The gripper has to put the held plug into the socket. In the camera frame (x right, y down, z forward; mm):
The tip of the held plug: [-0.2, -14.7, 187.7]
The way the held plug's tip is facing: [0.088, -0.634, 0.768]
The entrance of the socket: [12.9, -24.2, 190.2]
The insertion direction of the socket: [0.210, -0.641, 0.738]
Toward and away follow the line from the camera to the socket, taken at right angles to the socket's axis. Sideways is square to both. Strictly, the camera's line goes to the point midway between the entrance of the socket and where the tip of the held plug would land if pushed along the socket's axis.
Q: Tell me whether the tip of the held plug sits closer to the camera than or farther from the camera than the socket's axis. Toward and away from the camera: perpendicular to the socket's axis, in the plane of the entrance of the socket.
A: farther
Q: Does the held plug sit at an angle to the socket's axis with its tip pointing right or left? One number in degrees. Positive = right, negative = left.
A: -6.6
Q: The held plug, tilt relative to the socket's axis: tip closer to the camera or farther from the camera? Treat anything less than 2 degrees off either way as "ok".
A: farther
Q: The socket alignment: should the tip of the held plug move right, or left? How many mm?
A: 9.5 mm right
